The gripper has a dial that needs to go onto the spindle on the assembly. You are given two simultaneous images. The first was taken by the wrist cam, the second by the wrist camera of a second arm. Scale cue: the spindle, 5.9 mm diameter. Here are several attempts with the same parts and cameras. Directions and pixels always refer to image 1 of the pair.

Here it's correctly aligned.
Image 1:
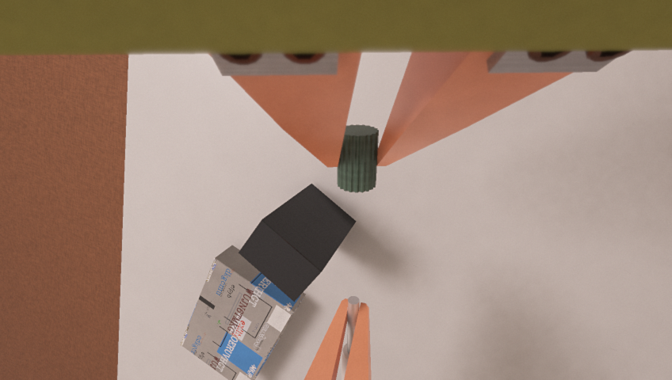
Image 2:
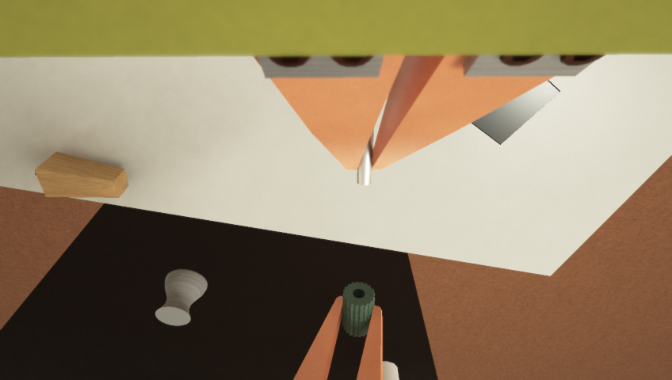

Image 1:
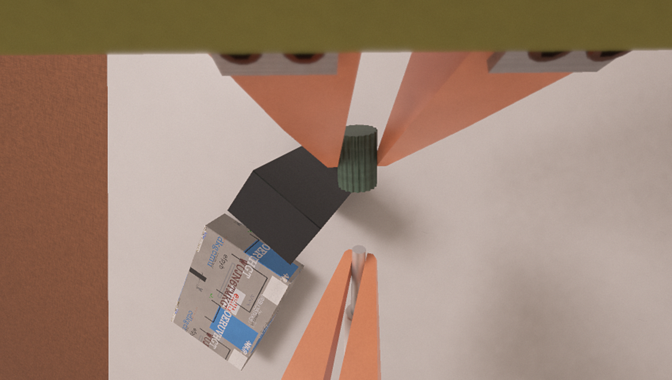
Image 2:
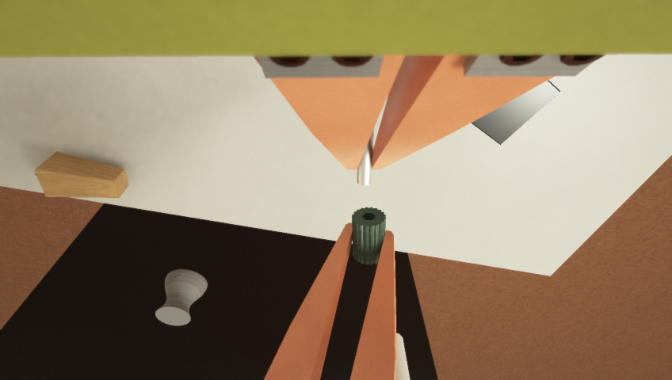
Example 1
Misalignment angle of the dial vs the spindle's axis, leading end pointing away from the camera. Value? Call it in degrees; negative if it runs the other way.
-1.1

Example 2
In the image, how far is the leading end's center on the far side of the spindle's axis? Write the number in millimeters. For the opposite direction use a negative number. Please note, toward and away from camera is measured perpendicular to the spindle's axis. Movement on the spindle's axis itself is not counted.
11.8
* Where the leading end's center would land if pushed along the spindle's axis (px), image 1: (356, 233)
